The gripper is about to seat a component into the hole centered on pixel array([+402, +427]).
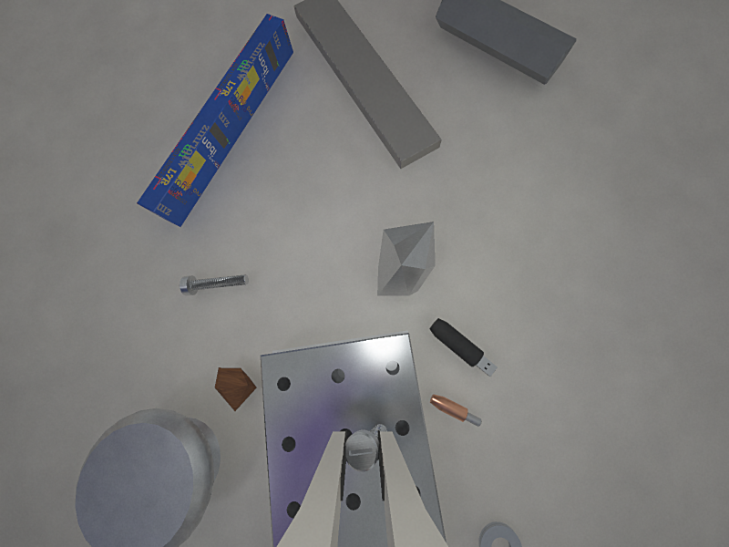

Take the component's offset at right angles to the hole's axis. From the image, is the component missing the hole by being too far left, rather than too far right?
Yes
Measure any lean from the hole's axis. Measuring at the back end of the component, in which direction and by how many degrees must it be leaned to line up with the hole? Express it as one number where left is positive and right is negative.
-10°
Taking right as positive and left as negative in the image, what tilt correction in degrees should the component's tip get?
-10°
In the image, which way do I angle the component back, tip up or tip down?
Tip up
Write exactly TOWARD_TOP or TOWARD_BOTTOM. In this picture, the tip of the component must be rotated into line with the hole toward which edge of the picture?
TOWARD_TOP
